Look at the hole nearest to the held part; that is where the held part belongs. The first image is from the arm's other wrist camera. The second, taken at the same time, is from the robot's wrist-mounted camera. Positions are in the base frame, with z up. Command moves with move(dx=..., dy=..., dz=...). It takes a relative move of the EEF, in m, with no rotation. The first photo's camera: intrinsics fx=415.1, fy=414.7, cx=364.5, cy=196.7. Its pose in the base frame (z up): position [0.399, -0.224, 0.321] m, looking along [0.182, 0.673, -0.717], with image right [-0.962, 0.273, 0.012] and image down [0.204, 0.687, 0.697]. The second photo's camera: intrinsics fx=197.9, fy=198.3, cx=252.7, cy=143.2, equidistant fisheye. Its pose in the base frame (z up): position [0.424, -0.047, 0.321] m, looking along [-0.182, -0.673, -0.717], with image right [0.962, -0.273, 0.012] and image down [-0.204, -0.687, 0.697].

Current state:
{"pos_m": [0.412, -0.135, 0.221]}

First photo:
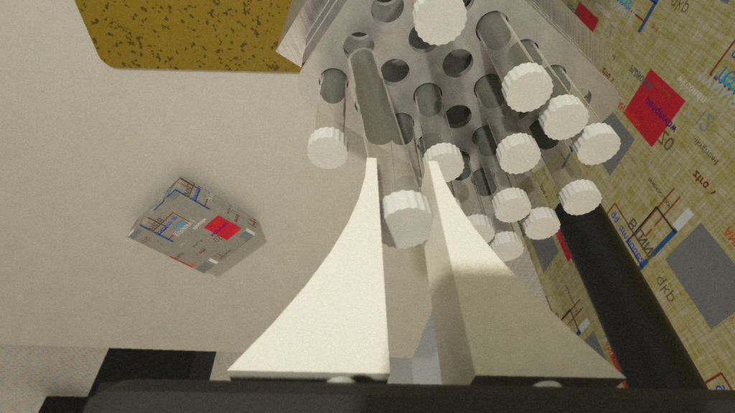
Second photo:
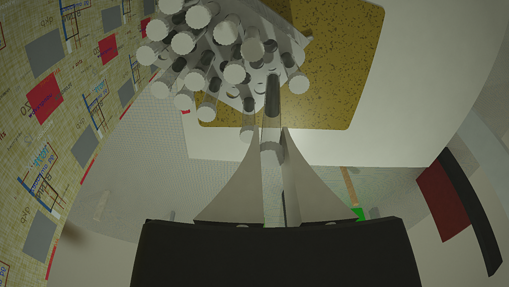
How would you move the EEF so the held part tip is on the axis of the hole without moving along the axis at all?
move(dx=0.001, dy=-0.001, dz=0.000)

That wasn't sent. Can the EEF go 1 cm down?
move(dx=0.000, dy=0.000, dz=-0.010)
